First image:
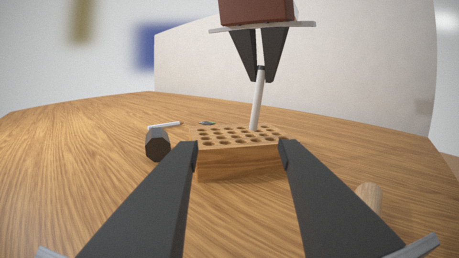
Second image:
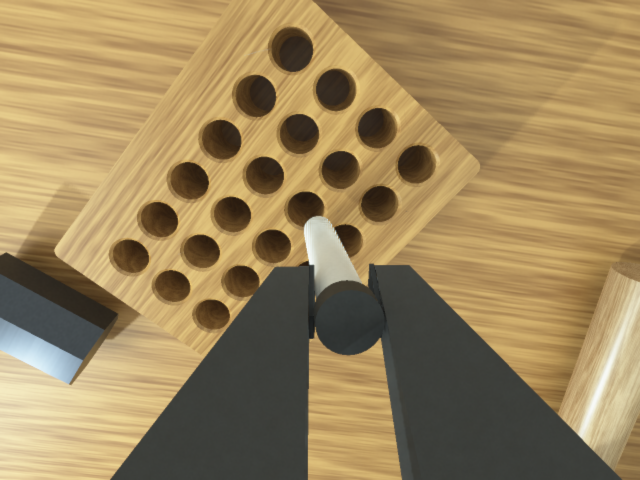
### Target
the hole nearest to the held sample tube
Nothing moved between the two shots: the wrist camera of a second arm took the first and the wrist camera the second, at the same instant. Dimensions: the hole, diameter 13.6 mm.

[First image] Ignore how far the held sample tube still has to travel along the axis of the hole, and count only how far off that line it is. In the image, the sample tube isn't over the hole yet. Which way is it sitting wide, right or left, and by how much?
Right, 2 mm

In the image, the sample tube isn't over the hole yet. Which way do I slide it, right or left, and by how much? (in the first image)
Left, 2 mm

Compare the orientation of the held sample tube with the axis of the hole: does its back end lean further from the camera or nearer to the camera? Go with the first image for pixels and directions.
Further

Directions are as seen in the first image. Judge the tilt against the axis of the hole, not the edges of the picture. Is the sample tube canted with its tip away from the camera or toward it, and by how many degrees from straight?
Tip toward the camera, 4°

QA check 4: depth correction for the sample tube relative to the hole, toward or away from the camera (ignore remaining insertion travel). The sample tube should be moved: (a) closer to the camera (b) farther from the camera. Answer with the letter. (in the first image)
b

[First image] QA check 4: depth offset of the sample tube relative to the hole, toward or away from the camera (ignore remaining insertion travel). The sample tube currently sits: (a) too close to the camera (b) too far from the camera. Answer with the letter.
a

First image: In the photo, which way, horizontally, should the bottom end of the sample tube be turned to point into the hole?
Right

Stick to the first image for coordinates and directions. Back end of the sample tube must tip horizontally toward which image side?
Left
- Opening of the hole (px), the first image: (250, 135)
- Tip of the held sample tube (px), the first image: (252, 129)
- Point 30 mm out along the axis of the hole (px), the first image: (252, 112)
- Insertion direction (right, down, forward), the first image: [-0.02, 0.96, 0.26]
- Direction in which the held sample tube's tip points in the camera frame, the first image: [-0.14, 0.97, 0.21]
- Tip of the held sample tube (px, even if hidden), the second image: (318, 230)
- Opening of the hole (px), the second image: (305, 210)
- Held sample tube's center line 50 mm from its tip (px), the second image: (333, 273)
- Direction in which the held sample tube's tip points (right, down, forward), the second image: [-0.07, -0.23, 0.97]
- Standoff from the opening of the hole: 9 mm
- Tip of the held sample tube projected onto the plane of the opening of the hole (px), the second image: (318, 221)
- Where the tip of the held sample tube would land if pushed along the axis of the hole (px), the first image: (252, 137)

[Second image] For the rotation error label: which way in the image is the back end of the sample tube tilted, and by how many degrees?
Right, 4°

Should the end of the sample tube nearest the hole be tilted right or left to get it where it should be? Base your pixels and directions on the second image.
right
